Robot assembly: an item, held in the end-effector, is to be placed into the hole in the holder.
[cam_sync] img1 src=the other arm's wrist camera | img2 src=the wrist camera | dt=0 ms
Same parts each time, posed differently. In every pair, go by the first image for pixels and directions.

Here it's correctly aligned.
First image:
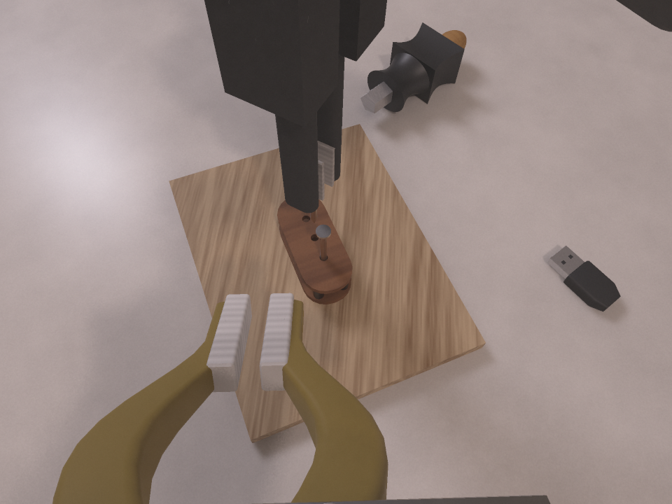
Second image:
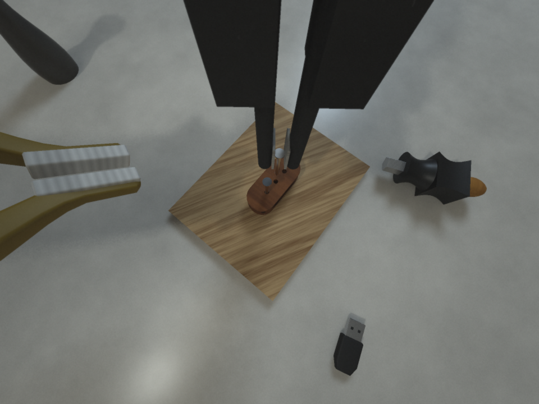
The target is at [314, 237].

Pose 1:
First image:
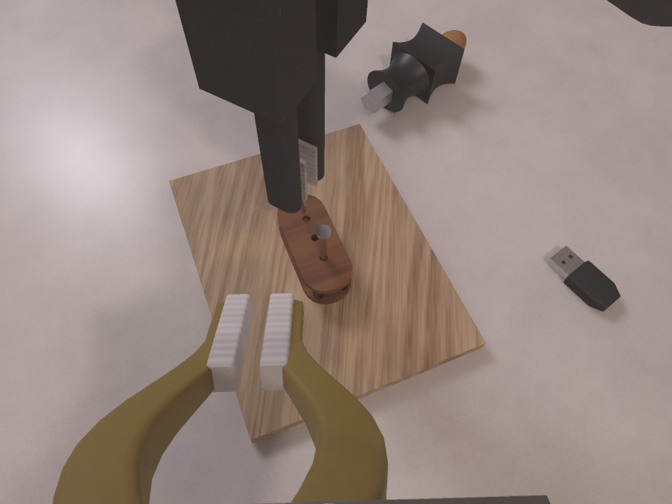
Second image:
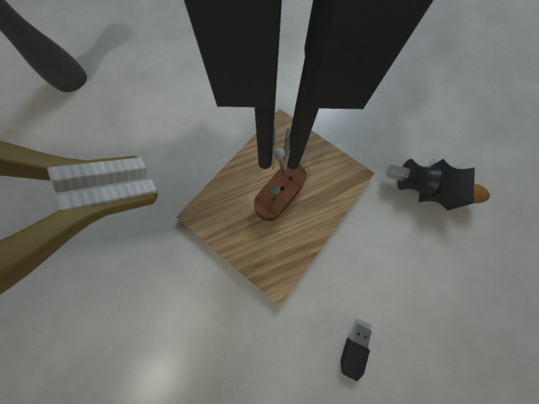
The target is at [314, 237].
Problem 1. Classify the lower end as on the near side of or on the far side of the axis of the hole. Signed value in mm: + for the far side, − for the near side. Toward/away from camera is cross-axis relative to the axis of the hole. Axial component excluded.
1.8
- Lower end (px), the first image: [304, 214]
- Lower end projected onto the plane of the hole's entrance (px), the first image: [305, 234]
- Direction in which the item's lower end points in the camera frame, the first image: [0.04, 0.38, 0.93]

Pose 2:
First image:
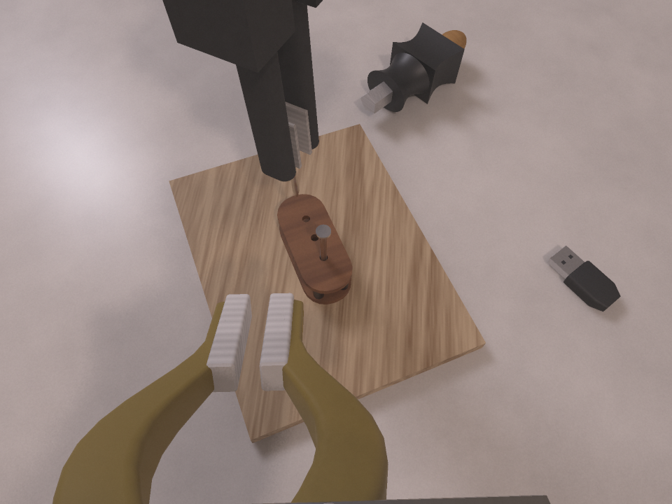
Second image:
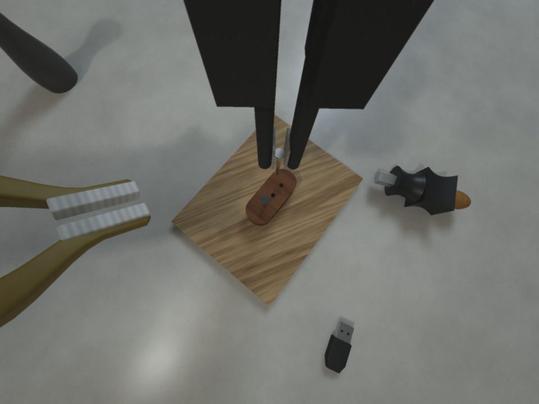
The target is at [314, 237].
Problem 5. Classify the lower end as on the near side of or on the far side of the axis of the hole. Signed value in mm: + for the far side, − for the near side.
6.1
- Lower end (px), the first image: [297, 196]
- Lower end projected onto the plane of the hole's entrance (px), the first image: [299, 227]
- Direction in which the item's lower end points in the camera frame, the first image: [0.03, 0.50, 0.86]

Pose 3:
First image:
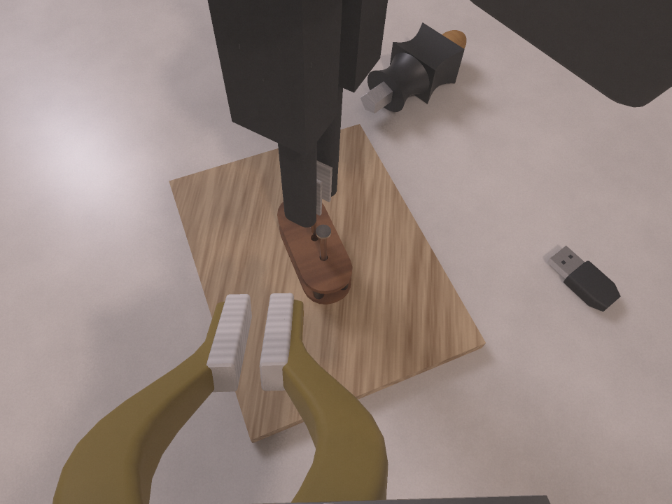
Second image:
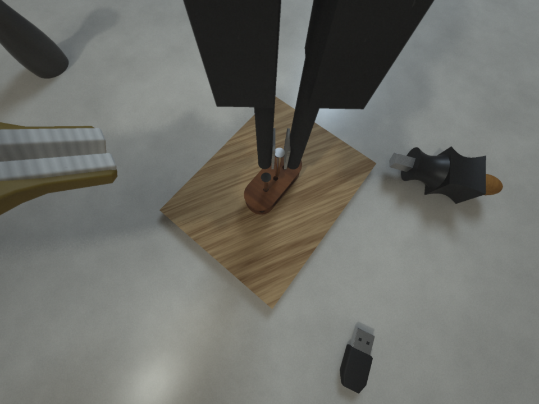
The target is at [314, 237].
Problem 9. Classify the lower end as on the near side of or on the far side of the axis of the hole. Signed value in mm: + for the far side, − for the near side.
1.2
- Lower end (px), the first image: [314, 235]
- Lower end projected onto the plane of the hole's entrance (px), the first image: [314, 235]
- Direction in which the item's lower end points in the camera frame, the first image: [0.02, 0.50, 0.86]

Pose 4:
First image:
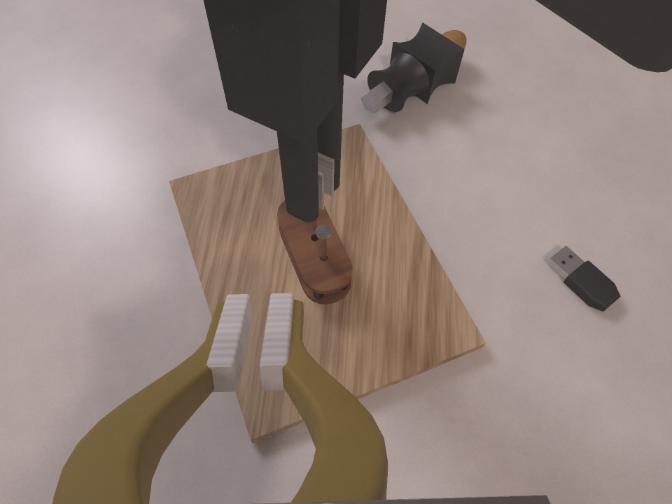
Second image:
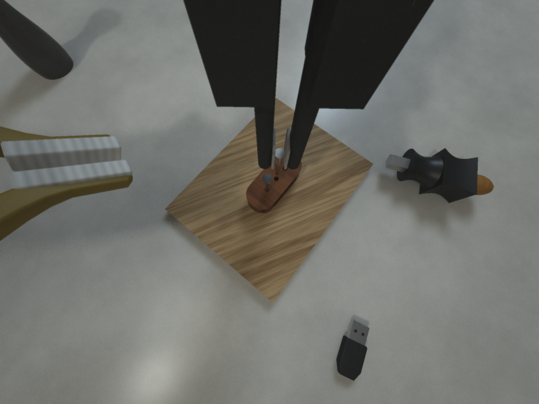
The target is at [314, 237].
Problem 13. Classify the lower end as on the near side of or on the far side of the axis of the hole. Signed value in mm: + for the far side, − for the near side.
-0.1
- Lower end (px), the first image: [314, 230]
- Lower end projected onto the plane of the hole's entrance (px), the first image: [314, 237]
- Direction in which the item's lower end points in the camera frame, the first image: [-0.02, 0.49, 0.87]
